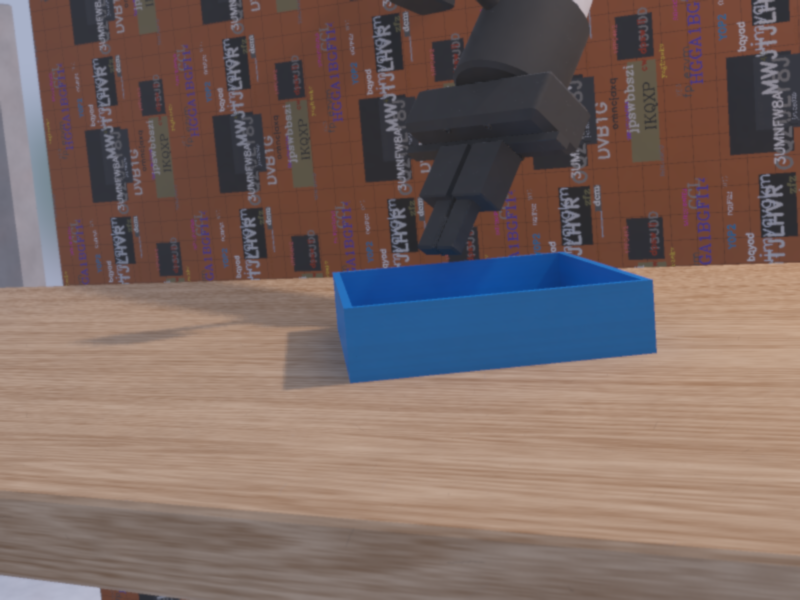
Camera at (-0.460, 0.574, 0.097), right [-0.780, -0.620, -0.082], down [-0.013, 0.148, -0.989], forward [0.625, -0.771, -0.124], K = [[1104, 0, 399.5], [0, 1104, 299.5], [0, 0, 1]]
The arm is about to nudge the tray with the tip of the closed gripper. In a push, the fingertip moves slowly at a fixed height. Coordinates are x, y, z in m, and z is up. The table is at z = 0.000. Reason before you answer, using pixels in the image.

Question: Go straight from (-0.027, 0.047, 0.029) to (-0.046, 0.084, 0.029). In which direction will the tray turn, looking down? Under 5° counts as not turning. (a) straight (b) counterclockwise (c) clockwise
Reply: Center of mass: (474, 320)
Path: (392, 272) to (377, 280)
Looking along the push, its line passes 0.062 m right of the center of mass.
Pushing on the right turns it counterclockwise.
Answer: b
